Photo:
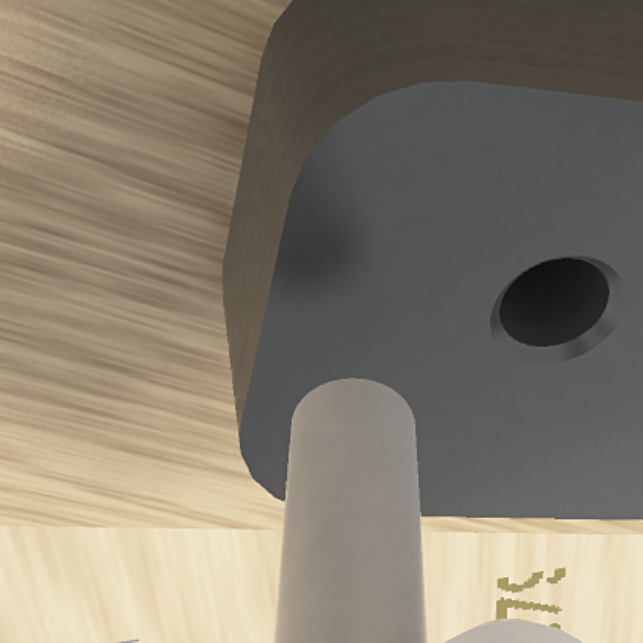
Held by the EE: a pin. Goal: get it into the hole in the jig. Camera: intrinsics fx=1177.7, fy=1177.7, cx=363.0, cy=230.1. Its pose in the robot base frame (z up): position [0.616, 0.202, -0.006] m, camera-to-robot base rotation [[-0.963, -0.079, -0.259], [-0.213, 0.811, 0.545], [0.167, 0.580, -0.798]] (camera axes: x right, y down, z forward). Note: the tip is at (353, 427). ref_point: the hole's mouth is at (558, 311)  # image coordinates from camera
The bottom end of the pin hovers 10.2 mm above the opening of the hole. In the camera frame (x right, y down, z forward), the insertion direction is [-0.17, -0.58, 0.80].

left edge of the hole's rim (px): (504, 330)
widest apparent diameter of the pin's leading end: 123 px
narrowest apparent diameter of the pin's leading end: 96 px
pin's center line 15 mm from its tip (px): (351, 586)
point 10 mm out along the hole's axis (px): (598, 397)
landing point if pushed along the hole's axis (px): (332, 335)
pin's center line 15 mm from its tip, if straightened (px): (392, 600)

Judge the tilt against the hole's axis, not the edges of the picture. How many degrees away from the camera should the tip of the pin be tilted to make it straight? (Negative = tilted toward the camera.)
-9°

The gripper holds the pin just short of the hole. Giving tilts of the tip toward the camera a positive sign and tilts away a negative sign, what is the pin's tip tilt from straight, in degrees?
-9°

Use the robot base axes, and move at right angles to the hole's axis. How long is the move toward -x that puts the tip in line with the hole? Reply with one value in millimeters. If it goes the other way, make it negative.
+18.1

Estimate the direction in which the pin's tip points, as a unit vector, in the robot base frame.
[-0.18, 0.07, -0.98]

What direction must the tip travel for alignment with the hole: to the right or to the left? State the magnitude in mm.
right, 17.7 mm

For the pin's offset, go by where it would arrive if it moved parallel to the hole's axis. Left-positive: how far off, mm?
17.7 mm

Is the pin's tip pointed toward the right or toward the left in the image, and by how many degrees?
Toward the right, 7°

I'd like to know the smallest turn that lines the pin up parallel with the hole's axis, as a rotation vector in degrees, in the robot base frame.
[-4, -11, 0]

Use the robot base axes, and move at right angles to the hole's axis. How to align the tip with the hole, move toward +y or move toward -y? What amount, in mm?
-y, 3.9 mm

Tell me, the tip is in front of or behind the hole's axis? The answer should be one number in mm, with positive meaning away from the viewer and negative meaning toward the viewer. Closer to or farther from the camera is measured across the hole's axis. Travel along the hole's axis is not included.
-5.4
